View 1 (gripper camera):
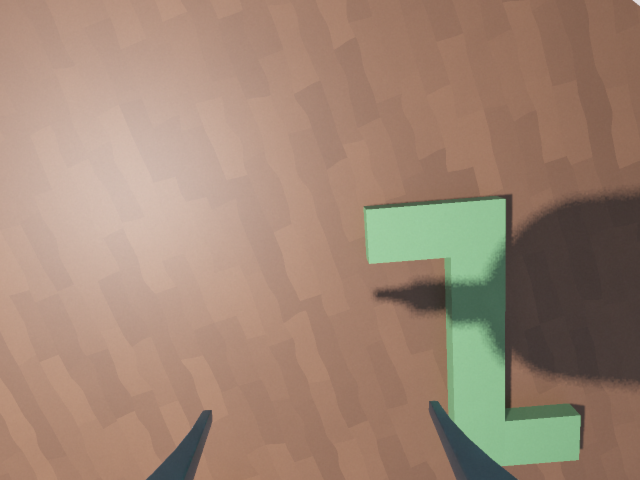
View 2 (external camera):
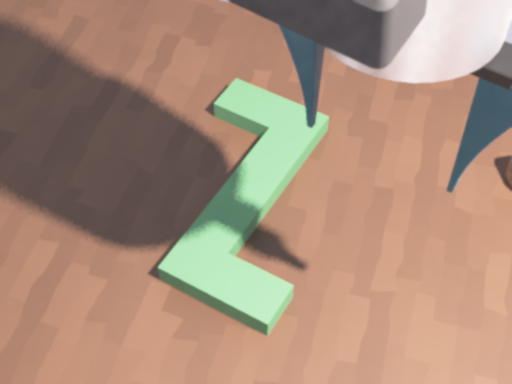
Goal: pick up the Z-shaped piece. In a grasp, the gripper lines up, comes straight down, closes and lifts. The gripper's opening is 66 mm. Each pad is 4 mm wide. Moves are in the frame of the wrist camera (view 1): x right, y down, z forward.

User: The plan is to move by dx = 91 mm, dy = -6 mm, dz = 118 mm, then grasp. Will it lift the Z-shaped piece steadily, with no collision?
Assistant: Yes

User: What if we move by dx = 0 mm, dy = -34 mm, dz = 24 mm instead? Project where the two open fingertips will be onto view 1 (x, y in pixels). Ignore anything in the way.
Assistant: [227, 293] and [413, 285]

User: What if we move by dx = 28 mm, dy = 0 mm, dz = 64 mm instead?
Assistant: [308, 362] and [459, 356]

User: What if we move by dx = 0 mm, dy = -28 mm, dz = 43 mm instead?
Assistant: [236, 305] and [404, 299]

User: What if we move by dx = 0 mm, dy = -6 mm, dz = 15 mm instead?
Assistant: [221, 380] and [419, 372]

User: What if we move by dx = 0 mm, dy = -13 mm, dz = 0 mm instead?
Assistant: [212, 372] and [428, 363]

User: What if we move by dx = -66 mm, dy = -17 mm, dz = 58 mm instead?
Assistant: [86, 326] and [242, 320]

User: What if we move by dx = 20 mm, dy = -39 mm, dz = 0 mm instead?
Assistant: [278, 287] and [494, 279]

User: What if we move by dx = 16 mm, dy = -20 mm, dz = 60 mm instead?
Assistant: [280, 316] and [434, 310]
